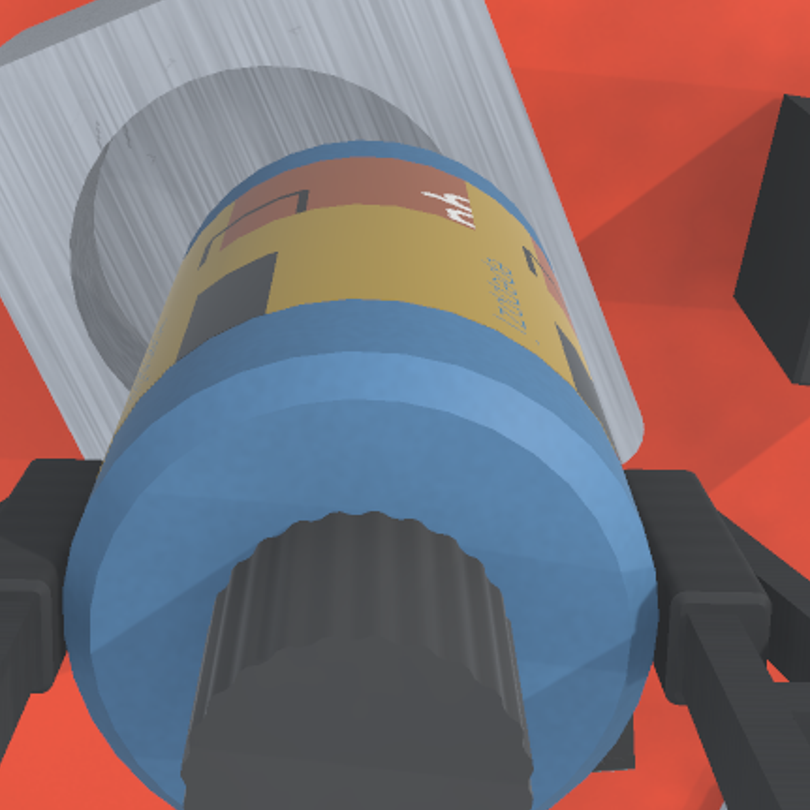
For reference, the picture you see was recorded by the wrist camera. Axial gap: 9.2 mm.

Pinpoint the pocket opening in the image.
(273, 266)

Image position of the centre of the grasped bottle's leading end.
(366, 320)

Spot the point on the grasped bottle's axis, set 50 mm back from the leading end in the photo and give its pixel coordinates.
(360, 637)

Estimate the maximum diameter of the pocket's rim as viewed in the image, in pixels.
408 px

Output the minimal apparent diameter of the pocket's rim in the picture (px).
381 px

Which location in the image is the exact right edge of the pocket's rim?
(475, 288)

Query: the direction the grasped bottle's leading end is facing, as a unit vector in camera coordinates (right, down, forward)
[0.00, -0.31, 0.95]

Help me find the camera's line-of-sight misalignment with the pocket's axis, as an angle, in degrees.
20°

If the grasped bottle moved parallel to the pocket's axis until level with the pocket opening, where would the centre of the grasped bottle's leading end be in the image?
(366, 285)

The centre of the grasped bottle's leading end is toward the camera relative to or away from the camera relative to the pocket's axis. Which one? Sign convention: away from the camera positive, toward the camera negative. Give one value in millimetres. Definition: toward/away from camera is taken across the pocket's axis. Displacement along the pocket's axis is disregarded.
+1

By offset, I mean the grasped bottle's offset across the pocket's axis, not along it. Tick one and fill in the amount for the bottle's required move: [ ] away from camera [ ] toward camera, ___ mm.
Toward camera, 1 mm

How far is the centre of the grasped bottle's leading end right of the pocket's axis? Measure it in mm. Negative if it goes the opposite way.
+9

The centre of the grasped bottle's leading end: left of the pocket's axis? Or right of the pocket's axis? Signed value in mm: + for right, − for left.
+9

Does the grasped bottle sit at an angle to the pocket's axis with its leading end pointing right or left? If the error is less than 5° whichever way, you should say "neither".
neither

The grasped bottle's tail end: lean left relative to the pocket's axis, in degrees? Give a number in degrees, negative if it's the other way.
0
